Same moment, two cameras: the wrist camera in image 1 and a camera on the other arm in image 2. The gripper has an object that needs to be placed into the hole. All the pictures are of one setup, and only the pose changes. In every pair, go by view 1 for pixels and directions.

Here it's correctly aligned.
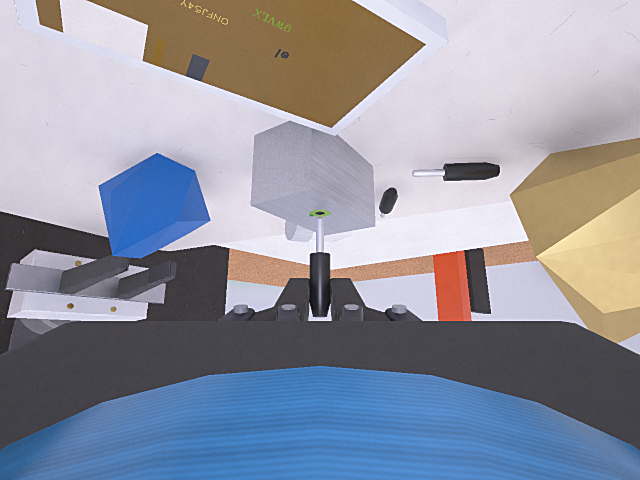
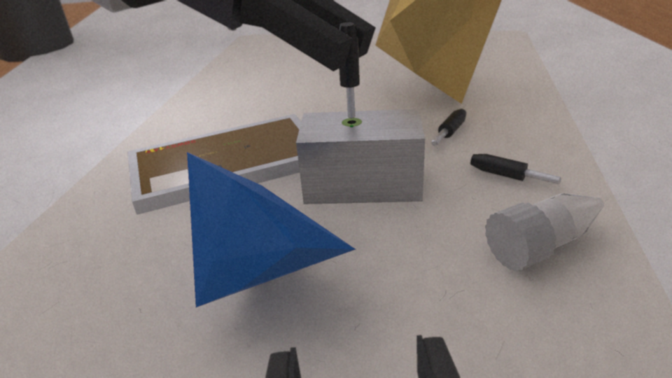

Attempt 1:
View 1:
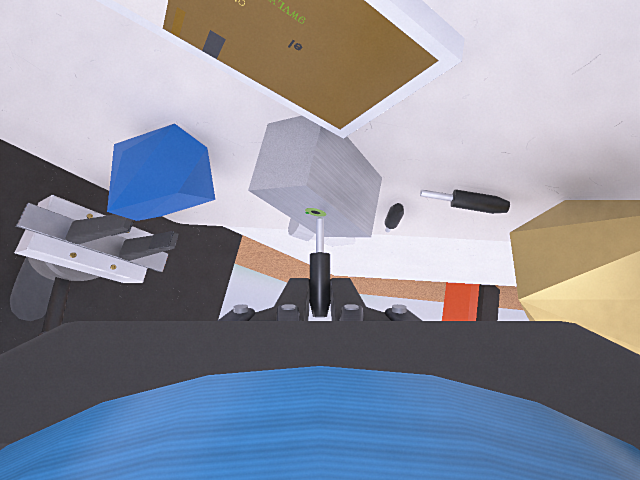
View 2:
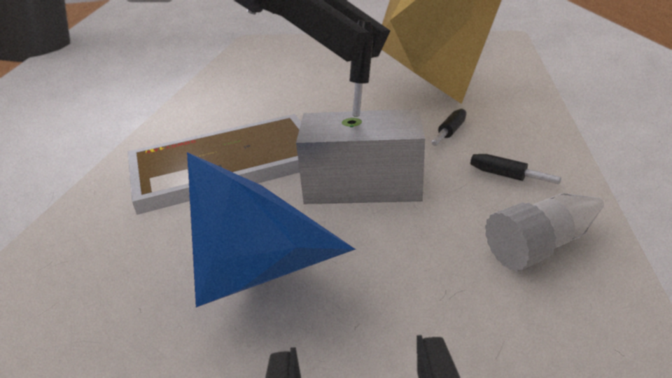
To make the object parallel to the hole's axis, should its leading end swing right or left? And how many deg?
right, 12.2°
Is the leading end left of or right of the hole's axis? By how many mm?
right, 2.7 mm
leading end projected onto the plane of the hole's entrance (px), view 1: x=321, y=214
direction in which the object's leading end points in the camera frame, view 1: [0.00, -0.97, 0.26]
